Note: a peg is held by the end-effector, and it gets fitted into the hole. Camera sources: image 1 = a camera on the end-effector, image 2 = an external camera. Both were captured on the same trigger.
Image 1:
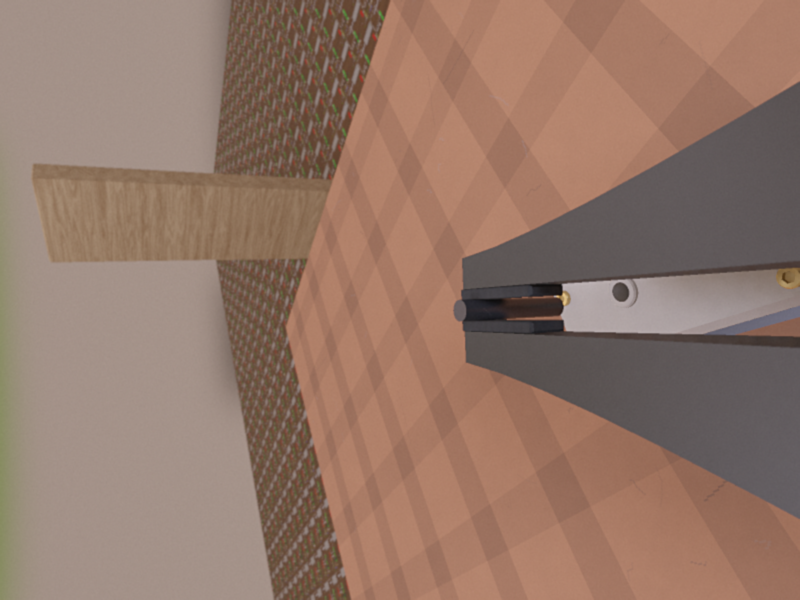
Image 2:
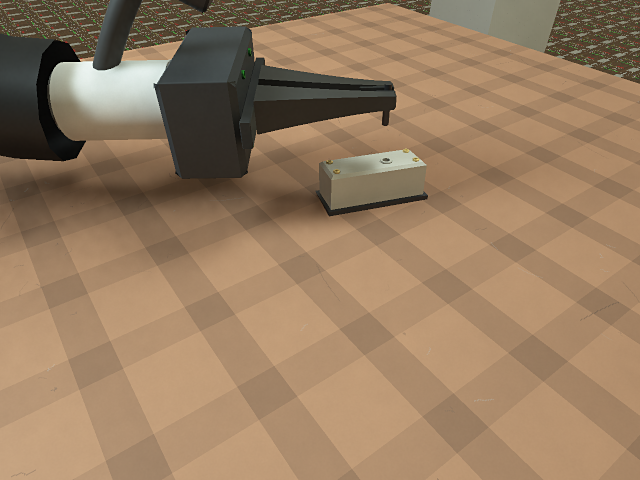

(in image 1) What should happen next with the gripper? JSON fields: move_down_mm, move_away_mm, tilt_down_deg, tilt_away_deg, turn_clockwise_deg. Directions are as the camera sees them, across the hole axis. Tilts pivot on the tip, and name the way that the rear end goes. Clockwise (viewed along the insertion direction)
{"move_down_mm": -0.4, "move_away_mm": 2.3, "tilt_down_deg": 7, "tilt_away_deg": 1, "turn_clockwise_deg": 0}
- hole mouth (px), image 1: (620, 292)
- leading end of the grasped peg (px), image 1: (556, 306)
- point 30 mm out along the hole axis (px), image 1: (531, 310)
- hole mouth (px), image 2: (386, 159)
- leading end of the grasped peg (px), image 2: (385, 124)
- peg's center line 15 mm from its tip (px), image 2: (386, 102)
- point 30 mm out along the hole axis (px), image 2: (389, 115)
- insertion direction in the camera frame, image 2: [0.01, 0.83, 0.56]
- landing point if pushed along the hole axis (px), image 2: (382, 159)
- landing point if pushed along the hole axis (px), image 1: (628, 292)

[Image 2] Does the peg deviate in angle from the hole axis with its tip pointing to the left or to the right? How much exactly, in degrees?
0 deg

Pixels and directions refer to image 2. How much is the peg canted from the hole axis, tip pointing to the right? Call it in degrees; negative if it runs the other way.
0
